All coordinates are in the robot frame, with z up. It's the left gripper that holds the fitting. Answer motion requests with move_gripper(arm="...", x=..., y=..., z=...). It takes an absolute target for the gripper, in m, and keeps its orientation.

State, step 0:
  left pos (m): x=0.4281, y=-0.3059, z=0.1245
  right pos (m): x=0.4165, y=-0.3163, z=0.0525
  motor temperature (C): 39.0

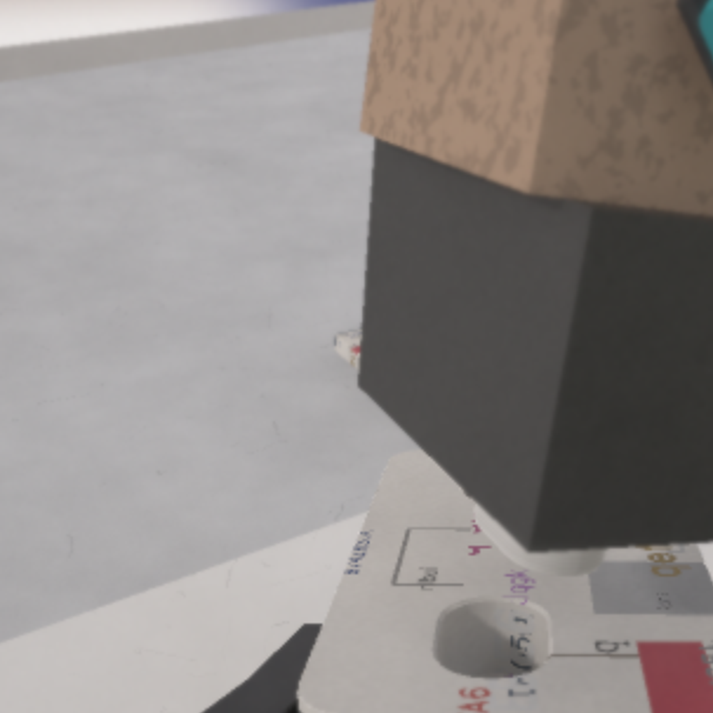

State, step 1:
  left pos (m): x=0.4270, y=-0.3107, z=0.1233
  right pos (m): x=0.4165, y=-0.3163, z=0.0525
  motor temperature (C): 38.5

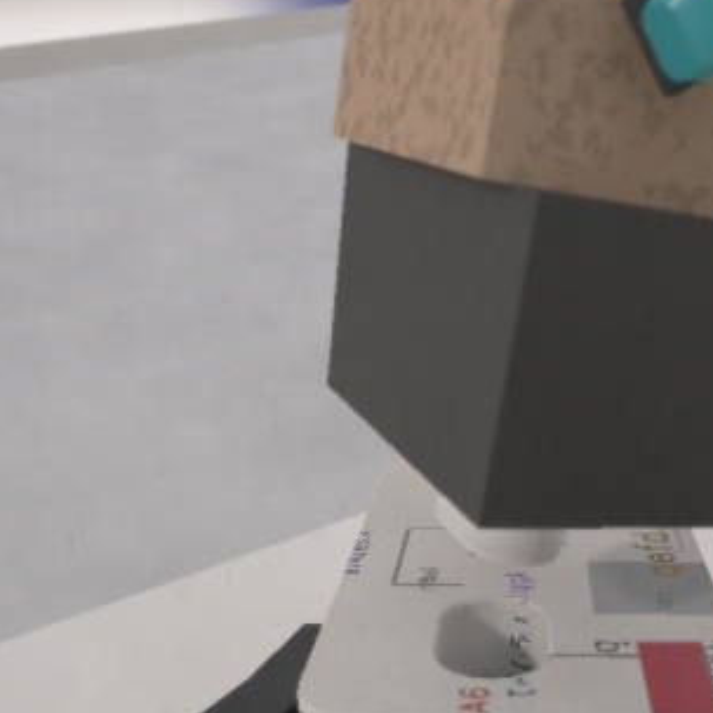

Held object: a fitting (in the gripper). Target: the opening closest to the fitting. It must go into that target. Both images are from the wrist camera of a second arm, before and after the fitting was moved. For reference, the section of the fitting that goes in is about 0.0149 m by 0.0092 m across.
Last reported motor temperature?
38.5 C

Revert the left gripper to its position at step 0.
move_gripper(arm="left", x=0.4281, y=-0.3059, z=0.1245)

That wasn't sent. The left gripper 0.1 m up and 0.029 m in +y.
move_gripper(arm="left", x=0.4270, y=-0.2817, z=0.2233)
